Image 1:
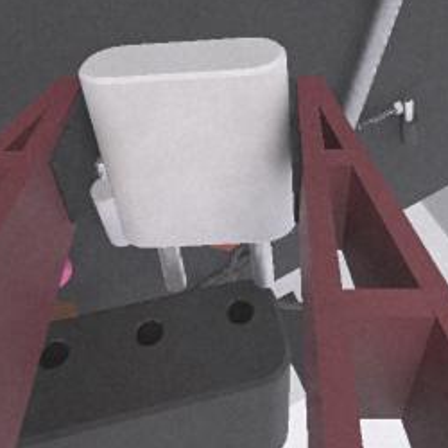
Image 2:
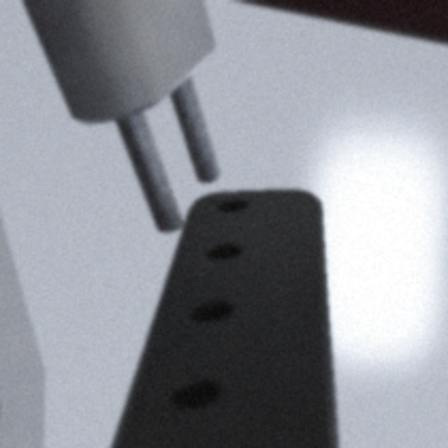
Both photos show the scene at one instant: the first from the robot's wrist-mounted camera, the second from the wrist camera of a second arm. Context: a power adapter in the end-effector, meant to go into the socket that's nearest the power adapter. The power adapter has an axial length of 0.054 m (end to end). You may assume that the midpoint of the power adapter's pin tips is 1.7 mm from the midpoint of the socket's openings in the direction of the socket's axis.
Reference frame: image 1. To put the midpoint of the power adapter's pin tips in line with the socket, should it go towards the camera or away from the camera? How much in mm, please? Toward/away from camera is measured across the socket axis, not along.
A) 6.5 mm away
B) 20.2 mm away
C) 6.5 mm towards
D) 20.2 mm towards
C

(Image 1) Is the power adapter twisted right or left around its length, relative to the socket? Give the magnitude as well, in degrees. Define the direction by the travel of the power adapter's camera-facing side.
Left, 14°

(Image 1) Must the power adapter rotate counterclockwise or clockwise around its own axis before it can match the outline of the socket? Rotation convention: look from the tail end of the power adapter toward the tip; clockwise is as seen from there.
Counterclockwise

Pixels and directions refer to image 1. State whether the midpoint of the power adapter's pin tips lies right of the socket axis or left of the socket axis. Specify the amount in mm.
Right, 6.3 mm

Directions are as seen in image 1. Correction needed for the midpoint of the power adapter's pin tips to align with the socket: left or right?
Left

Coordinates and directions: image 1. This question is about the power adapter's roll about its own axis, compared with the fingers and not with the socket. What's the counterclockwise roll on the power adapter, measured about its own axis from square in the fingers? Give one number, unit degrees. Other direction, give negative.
0

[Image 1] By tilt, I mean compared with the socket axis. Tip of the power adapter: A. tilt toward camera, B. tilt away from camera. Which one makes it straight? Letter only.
B

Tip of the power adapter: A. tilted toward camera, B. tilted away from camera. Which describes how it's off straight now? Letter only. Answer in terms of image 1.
A
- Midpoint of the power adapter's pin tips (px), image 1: [220, 284]
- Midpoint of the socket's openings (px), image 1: [195, 321]
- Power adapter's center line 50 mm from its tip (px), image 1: [185, 79]
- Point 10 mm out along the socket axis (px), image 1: [190, 294]
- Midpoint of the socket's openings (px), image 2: [227, 226]
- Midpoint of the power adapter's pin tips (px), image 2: [191, 203]
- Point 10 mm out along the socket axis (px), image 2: [218, 159]
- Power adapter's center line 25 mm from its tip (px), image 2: [130, 22]
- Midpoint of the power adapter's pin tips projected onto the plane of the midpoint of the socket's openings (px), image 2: [193, 213]
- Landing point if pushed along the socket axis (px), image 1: [221, 288]
